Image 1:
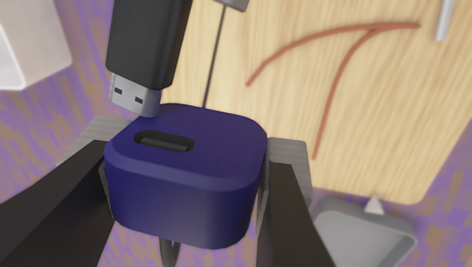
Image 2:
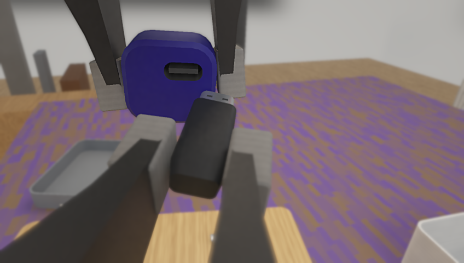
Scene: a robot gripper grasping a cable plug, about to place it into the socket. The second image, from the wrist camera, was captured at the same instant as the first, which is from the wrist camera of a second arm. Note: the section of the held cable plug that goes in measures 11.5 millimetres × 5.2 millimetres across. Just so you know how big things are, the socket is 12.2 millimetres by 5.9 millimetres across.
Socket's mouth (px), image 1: (164, 140)
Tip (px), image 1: (133, 106)
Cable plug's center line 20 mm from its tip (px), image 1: (151, 15)
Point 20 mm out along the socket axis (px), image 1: (163, 34)
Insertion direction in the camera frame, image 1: [-0.11, 0.86, 0.49]
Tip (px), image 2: (217, 99)
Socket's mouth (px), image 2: (183, 71)
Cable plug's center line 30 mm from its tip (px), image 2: (201, 158)
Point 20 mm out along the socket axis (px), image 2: (180, 97)
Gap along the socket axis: 1.2 mm
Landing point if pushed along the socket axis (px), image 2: (217, 98)
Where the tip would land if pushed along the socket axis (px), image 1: (133, 111)
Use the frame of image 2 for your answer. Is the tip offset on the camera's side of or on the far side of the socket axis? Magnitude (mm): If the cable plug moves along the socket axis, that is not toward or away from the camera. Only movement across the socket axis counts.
Far side, 9.4 mm
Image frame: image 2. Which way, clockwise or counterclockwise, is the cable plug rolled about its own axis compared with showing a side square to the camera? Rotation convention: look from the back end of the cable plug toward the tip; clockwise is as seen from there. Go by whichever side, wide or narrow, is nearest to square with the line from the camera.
Counterclockwise
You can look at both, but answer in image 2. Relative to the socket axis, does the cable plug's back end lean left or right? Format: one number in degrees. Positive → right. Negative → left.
-11
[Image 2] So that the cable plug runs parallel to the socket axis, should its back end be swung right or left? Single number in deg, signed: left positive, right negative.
-11
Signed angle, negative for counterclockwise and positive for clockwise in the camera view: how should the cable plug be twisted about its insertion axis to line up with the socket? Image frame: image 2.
-6°
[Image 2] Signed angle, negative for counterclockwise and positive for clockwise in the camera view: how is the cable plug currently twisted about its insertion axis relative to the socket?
6°
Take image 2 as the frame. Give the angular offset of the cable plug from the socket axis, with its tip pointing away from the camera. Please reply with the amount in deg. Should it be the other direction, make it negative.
-5
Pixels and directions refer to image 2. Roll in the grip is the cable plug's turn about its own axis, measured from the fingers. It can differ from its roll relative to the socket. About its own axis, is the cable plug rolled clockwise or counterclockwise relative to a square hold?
Clockwise
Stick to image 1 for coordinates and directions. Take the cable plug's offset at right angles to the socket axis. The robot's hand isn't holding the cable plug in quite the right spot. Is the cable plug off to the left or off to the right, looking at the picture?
It's off to the left.
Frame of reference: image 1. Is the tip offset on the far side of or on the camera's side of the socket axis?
Far side
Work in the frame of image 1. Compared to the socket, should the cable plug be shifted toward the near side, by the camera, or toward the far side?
Toward the near side, 13.0 mm.
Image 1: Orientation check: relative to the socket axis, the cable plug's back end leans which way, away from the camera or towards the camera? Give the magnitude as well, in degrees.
0°
